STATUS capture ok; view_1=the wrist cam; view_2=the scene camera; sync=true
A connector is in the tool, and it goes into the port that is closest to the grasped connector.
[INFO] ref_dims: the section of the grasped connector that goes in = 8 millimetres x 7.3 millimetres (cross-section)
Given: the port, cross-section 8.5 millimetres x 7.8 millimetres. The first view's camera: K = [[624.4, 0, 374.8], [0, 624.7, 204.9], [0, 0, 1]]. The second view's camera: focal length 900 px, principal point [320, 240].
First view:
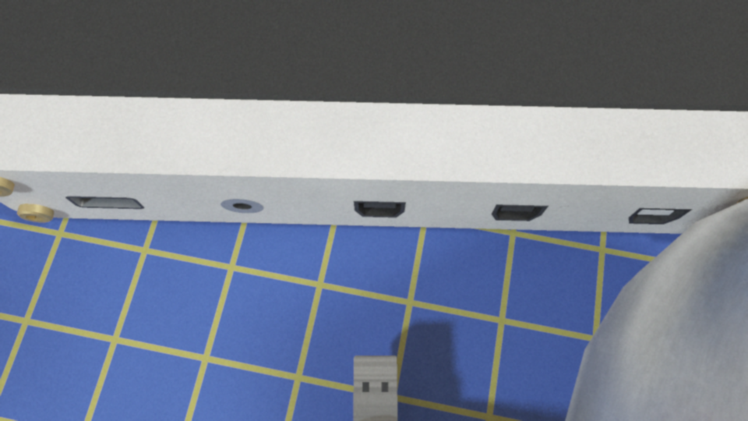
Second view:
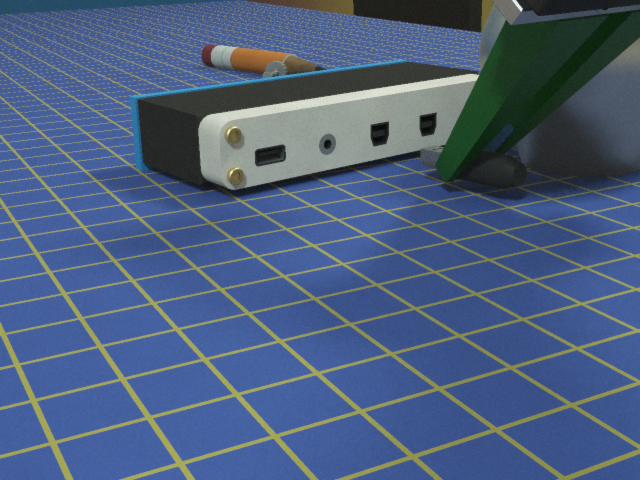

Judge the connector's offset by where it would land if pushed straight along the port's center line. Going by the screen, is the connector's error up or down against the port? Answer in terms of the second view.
The error is down on the screen.
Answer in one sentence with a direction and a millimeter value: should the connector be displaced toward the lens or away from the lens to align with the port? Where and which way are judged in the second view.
It should be displaced 1 mm toward the lens.
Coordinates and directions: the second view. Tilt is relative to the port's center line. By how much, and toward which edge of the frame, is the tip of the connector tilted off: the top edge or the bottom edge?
2° toward the bottom edge
